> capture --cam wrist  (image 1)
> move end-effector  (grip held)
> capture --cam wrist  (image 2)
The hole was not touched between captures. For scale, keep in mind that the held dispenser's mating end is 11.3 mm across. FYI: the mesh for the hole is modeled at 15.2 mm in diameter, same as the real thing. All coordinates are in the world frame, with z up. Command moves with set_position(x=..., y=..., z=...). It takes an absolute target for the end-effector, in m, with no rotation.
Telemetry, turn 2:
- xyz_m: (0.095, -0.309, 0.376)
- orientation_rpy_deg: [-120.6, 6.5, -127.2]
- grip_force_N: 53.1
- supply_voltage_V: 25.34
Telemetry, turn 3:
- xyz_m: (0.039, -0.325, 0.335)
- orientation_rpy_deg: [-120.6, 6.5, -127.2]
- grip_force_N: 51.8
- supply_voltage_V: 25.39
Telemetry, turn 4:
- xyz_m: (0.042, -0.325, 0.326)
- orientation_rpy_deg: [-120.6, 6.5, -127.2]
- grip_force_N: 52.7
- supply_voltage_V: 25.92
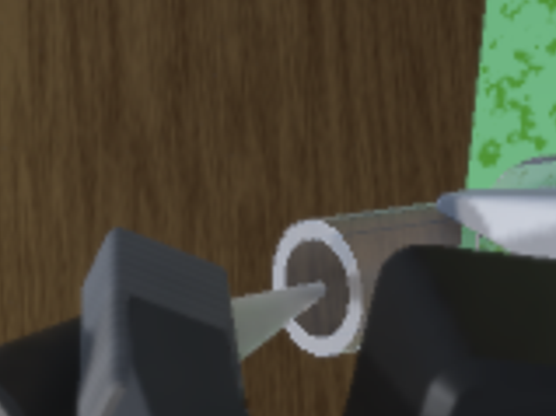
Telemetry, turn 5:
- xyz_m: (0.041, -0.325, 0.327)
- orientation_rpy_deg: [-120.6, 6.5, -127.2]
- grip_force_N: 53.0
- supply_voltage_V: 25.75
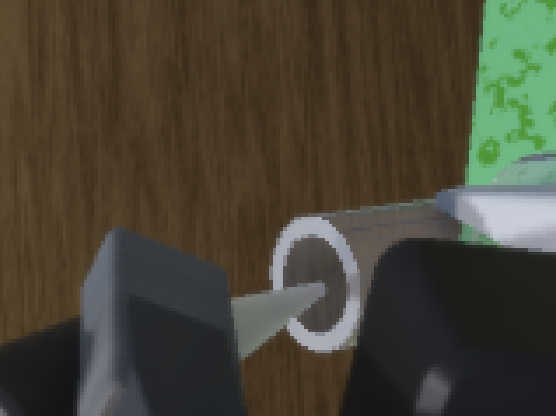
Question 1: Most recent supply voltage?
25.75 V

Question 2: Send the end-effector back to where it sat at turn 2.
set_position(x=0.095, y=-0.309, z=0.376)
